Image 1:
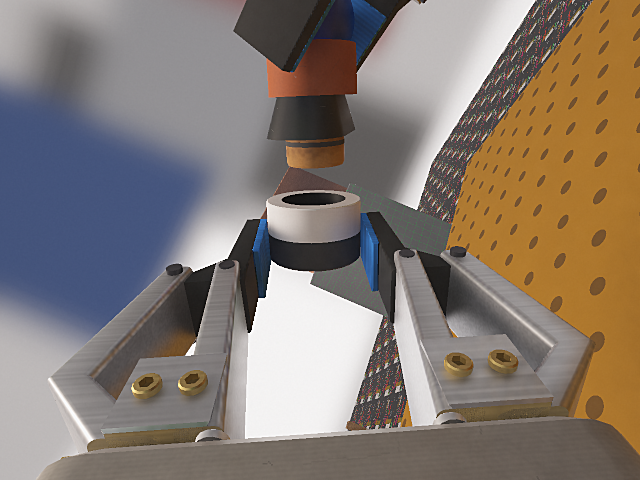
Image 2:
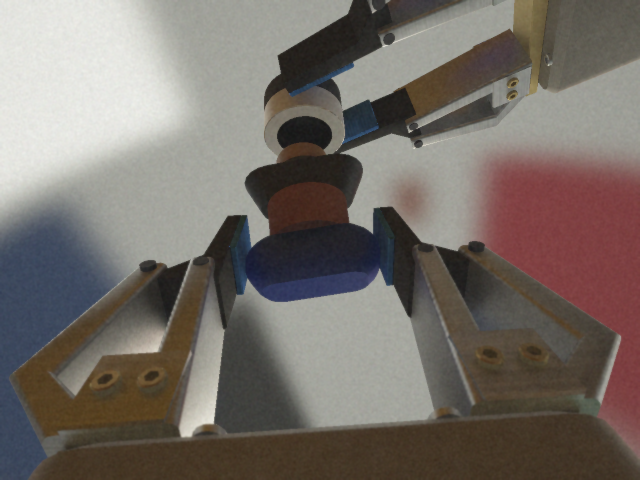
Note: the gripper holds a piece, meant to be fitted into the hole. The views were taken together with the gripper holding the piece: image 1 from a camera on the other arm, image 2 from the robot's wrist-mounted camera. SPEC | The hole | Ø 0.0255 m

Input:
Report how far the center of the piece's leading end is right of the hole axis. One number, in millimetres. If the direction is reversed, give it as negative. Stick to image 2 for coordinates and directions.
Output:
-1.9
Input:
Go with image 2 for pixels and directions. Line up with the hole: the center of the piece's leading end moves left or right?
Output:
right
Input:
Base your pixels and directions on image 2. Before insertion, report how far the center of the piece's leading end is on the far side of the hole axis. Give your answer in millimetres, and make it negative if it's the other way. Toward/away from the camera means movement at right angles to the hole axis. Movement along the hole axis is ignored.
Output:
-0.6
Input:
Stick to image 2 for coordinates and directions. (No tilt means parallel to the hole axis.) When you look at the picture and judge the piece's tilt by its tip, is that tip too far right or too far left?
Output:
The tip is too far left.
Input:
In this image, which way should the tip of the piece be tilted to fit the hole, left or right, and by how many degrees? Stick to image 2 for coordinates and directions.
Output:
Right, 3 degrees
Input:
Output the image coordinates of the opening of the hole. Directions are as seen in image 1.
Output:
[313, 198]
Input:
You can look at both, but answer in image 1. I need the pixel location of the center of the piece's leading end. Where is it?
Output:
[315, 163]
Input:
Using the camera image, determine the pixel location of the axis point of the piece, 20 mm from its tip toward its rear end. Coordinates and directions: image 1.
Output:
[313, 109]
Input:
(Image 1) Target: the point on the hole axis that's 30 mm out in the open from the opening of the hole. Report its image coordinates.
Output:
[311, 119]
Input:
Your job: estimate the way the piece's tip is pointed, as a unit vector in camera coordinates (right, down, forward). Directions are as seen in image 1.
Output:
[0.04, 0.94, 0.35]
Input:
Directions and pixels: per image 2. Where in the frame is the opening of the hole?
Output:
[304, 136]
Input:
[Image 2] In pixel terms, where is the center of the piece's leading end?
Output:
[301, 159]
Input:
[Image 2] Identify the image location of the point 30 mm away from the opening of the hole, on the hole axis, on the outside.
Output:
[307, 190]
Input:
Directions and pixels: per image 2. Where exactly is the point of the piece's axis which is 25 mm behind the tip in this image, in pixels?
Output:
[307, 206]
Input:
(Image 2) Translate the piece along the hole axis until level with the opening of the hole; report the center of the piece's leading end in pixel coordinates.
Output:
[300, 136]
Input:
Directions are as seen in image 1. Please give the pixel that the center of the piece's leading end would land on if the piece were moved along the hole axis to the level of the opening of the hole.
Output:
[316, 197]
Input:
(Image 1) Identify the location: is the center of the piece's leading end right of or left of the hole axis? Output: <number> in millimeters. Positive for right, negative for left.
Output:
1.3
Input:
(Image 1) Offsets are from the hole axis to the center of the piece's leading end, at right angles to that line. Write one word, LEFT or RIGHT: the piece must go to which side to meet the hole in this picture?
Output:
LEFT
